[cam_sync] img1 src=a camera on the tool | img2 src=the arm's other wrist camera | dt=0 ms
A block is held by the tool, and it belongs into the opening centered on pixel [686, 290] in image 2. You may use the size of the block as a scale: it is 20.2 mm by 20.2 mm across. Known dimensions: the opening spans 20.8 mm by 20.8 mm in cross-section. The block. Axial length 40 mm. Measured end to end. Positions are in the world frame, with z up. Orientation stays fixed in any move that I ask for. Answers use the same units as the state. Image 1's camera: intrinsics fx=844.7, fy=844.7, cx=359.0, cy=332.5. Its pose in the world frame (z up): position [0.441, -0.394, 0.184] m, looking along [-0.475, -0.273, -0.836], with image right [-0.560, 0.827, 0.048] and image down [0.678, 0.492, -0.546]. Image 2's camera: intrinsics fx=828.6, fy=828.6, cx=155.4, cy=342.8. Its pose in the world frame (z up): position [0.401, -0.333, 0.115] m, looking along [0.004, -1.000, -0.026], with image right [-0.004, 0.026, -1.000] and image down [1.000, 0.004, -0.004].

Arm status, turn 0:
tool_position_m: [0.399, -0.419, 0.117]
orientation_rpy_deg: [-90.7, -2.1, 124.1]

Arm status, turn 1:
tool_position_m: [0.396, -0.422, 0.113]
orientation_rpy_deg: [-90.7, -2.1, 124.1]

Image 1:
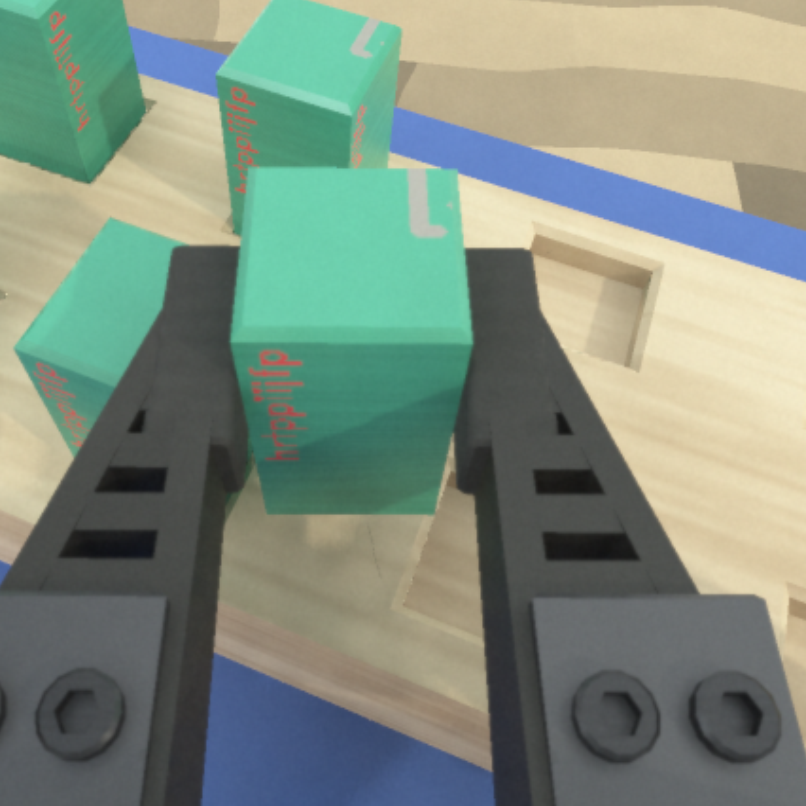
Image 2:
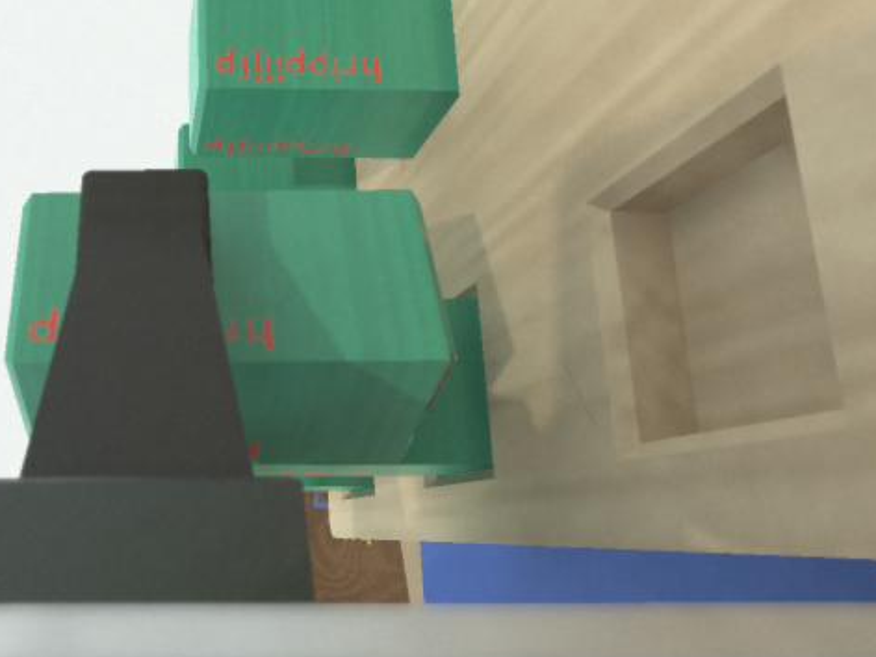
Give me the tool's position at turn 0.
[0.399, -0.419, 0.117]

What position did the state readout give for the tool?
[0.396, -0.422, 0.113]

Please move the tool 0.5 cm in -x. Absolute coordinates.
[0.391, -0.422, 0.113]

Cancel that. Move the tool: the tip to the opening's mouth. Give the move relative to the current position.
[-0.003, 0.023, -0.013]
